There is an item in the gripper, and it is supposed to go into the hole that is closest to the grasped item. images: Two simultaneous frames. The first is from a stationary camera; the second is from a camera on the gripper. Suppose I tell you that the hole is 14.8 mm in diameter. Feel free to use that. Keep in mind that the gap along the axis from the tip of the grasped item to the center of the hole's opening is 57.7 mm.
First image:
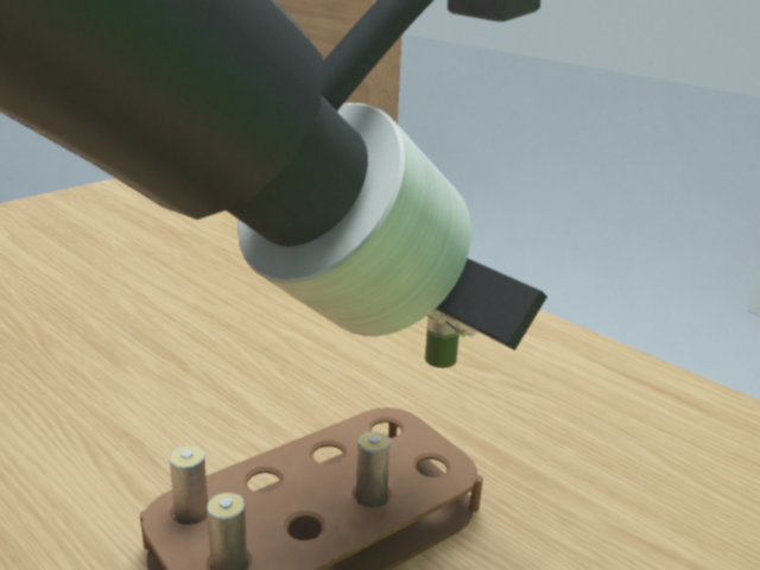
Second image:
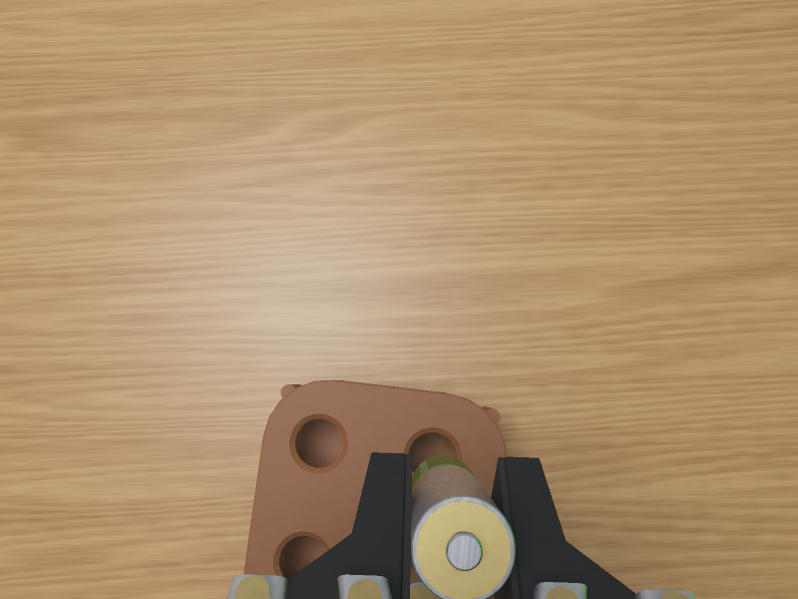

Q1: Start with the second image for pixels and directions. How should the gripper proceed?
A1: It's lined up and straight, so slide it straight in.
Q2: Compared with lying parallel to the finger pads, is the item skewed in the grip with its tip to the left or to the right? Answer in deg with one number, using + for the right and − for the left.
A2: 0
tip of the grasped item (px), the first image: [440, 360]
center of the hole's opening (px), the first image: [431, 464]
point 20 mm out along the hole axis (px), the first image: [434, 430]
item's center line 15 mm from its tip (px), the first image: [443, 330]
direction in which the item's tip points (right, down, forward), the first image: [-0.04, 0.90, 0.44]
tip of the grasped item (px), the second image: [443, 488]
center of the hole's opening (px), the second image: [432, 457]
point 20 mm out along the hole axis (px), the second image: [435, 465]
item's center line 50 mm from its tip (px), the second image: [463, 549]
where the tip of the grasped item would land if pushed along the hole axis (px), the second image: [432, 457]
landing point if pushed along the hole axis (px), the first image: [431, 464]
